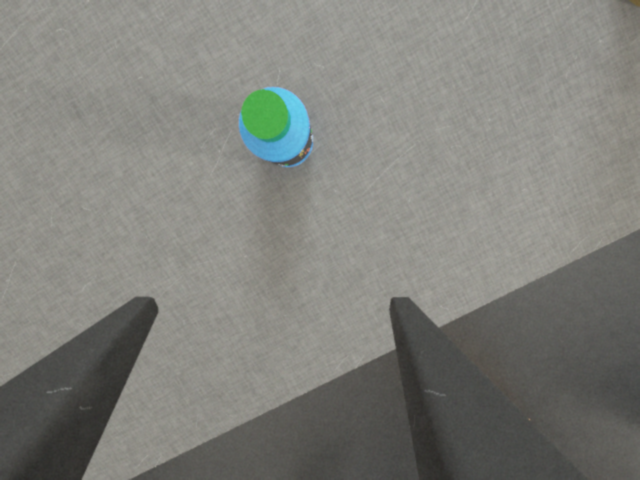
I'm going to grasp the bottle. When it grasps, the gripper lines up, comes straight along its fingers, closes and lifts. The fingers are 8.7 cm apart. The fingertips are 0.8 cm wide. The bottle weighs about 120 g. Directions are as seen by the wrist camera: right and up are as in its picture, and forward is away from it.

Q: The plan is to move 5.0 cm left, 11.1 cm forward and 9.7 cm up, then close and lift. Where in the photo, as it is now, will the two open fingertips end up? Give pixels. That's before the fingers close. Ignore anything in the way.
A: [170, 140] and [287, 139]

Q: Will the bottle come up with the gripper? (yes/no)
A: no

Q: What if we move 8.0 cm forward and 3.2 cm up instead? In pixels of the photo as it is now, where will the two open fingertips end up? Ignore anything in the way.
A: [224, 227] and [360, 227]

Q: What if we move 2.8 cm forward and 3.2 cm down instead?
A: [188, 359] and [376, 360]
